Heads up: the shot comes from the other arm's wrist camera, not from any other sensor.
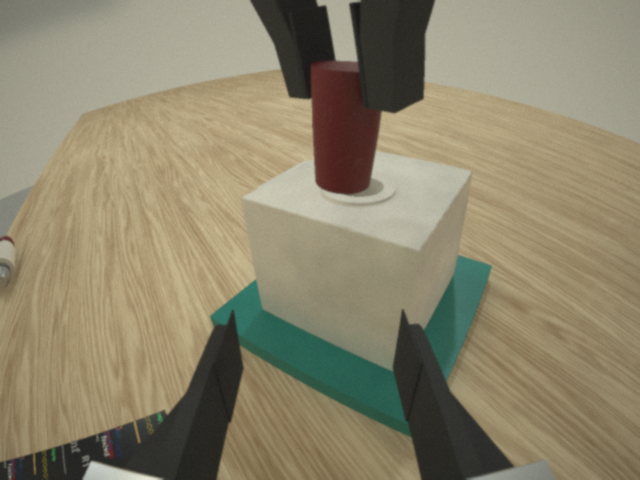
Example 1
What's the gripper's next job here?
Tilt the held bung's top 4° left and 4° farther from the camera, pivoting on its tip. Move the held bung 6 mm right and 25 mm farther from the camera. Then push it straight in.
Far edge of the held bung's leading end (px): [343, 169]
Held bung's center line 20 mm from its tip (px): [346, 124]
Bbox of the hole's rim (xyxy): [333, 176, 383, 196]
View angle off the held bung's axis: 63°
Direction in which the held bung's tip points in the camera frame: [-0.02, 0.80, 0.61]
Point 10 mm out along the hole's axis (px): [358, 163]
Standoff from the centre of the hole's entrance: 13 mm
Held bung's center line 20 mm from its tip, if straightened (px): [341, 122]
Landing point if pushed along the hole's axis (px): [343, 214]
